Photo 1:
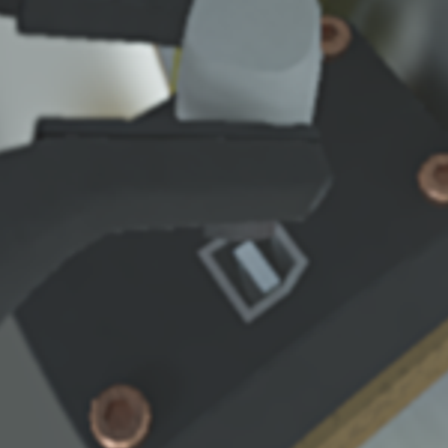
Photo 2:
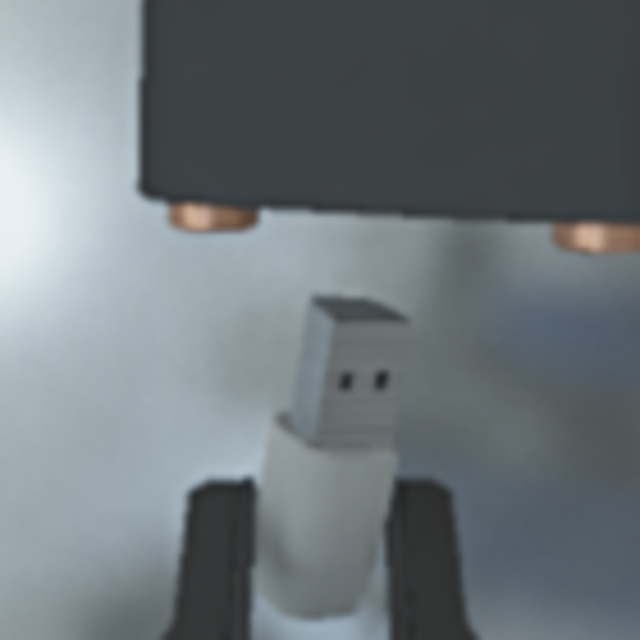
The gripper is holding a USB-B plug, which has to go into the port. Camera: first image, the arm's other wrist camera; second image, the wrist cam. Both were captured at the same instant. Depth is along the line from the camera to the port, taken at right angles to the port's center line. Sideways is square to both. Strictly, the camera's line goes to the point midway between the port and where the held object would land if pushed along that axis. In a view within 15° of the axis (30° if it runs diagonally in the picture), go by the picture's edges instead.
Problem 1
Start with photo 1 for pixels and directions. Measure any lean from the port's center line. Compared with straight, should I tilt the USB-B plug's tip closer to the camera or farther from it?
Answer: Closer to the camera.
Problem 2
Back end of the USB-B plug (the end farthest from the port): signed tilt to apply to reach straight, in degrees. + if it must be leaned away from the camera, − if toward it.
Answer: 7°
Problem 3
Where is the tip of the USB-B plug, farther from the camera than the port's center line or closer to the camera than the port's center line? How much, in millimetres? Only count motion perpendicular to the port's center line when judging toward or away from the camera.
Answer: 0 mm
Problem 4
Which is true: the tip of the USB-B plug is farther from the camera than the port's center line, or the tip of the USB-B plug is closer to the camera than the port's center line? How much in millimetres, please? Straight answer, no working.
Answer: 0 mm
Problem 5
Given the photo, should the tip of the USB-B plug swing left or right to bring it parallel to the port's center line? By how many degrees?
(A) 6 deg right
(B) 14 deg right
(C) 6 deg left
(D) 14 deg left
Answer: A
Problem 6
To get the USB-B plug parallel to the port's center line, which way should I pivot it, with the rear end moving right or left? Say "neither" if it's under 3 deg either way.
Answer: Left
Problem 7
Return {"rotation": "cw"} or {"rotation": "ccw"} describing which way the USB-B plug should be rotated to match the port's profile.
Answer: {"rotation": "ccw"}
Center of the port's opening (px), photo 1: x=256, y=262
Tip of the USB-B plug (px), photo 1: x=244, y=206
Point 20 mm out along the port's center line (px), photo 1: x=234, y=156
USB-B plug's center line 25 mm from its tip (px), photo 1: x=250, y=54
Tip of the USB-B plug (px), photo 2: x=354, y=306
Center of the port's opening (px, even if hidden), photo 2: x=357, y=181
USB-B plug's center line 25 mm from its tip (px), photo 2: x=312, y=556
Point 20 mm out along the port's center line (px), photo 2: x=351, y=401
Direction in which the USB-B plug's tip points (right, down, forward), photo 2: [0.15, -0.99, -0.06]
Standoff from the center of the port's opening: 11 mm
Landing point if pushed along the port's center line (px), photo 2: x=358, y=180
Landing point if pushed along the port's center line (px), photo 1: x=256, y=261
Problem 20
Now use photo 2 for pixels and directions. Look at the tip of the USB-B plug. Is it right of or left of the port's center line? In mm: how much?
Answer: 0 mm
